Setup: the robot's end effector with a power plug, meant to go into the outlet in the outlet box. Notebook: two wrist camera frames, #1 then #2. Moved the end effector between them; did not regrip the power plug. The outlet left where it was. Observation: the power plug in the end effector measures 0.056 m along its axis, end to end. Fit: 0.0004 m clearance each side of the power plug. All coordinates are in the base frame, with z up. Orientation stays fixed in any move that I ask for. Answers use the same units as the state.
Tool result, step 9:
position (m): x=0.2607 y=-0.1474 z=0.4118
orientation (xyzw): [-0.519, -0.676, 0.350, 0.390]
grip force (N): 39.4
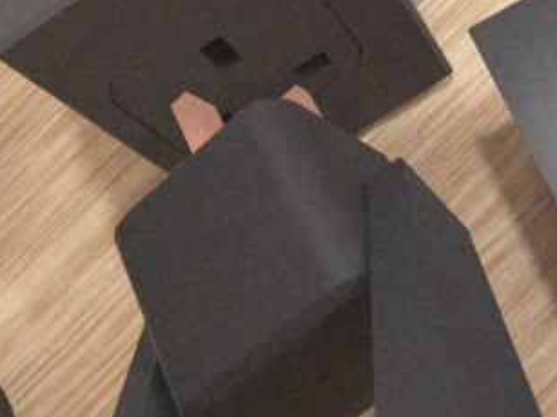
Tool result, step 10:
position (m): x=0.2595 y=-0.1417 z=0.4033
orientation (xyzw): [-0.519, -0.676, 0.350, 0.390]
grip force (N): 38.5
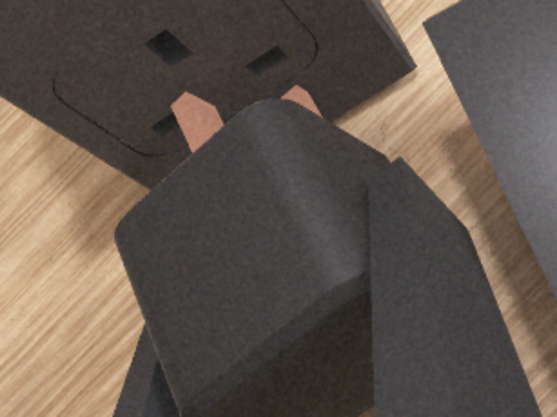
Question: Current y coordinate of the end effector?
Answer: -0.1417
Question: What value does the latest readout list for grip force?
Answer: 38.5 N
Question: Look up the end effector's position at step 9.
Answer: x=0.2607 y=-0.1474 z=0.4118
